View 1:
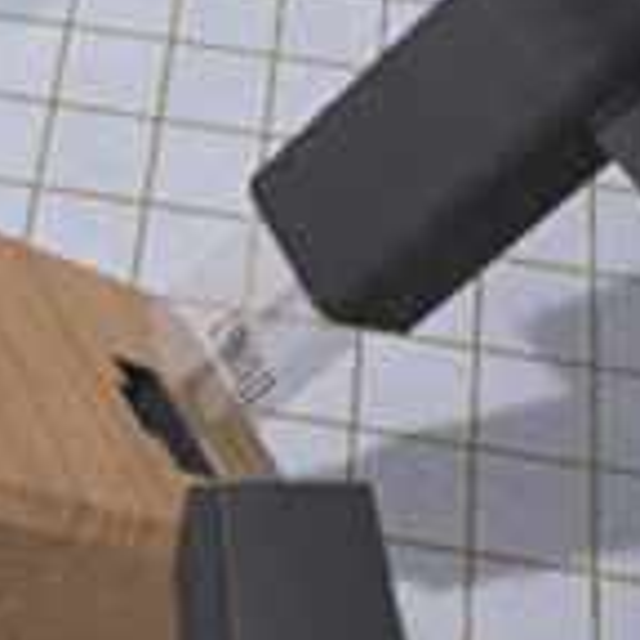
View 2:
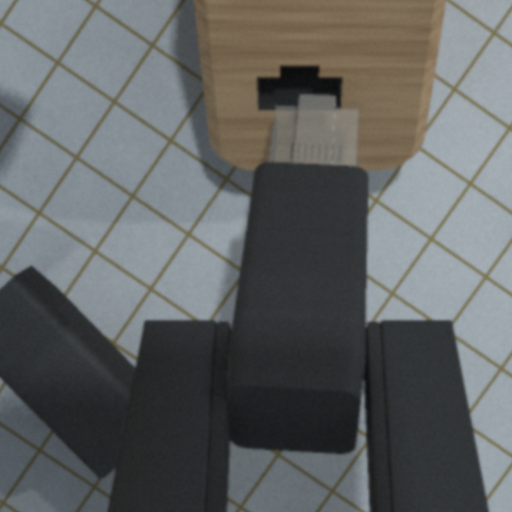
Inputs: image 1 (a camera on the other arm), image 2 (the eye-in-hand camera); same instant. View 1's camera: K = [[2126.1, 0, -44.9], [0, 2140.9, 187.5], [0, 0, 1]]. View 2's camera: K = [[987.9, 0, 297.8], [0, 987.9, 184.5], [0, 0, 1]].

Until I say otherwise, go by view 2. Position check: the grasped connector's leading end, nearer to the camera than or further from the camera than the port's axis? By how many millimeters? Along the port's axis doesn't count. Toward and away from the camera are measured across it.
2.2 mm further
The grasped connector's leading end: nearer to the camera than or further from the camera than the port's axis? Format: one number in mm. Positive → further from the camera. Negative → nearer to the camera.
2.2
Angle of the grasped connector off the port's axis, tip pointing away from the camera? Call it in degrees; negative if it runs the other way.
9.4
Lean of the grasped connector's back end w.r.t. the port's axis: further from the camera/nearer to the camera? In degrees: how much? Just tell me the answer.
9.4° nearer
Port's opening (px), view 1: [166, 418]
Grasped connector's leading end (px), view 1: [199, 370]
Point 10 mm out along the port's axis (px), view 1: [255, 343]
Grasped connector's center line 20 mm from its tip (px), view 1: [368, 221]
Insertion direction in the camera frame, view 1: [-0.69, 0.65, 0.33]
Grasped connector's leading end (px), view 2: [317, 124]
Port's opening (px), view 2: [299, 93]
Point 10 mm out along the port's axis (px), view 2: [299, 147]
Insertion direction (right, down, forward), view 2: [0.00, -0.79, 0.61]
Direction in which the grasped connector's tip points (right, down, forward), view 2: [0.07, -0.68, 0.73]
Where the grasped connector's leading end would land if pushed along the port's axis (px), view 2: [316, 104]
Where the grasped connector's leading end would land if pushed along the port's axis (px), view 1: [165, 399]
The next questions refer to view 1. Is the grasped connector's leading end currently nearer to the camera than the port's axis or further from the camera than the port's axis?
Further
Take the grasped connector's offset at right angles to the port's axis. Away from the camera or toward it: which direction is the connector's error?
Away from the camera.
